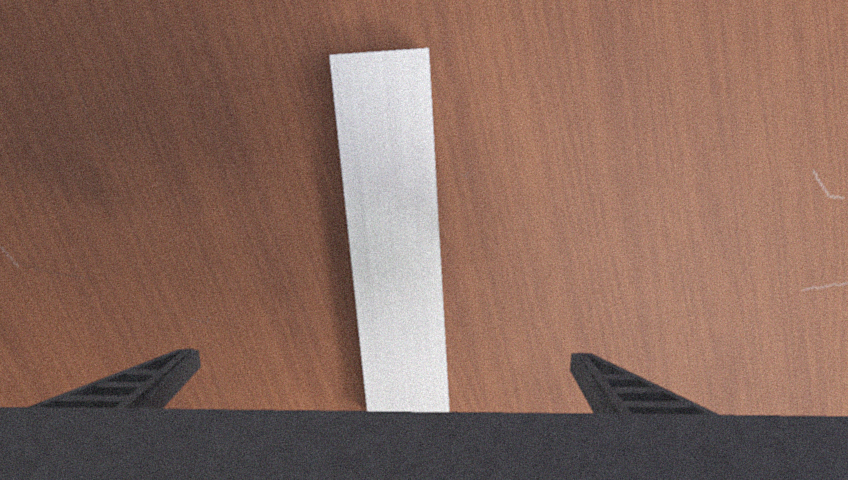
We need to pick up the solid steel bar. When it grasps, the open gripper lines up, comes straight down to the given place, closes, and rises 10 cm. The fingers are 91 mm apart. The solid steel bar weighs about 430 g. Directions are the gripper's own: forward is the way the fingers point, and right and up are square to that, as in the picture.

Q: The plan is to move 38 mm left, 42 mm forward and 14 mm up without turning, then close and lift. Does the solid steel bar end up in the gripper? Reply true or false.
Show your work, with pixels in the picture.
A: Open fingertips: [139, 255] and [417, 257]
Their height above the table: 10 mm
Way in: a finger hits the solid steel bar at [421, 256].
Answer: false
